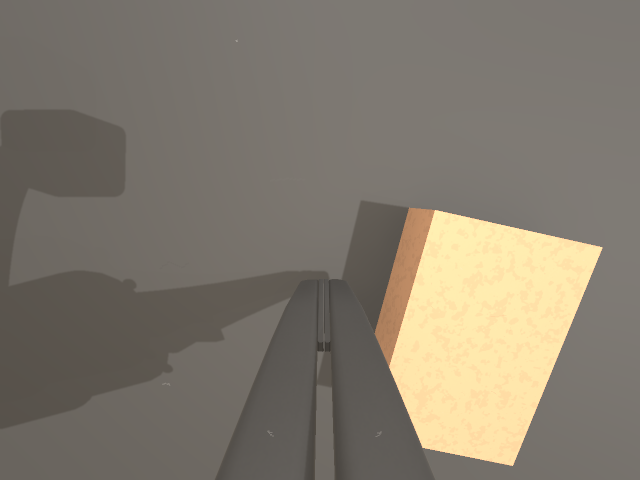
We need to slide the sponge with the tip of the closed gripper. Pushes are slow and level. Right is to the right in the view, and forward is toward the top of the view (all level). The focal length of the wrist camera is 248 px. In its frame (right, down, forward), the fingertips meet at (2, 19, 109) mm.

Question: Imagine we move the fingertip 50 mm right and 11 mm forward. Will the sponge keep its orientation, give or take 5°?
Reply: No.

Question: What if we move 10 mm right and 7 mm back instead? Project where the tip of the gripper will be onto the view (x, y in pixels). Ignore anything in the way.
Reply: (345, 298)

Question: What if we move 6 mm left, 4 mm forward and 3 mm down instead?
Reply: (309, 273)

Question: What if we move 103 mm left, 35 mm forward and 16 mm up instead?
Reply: (37, 204)
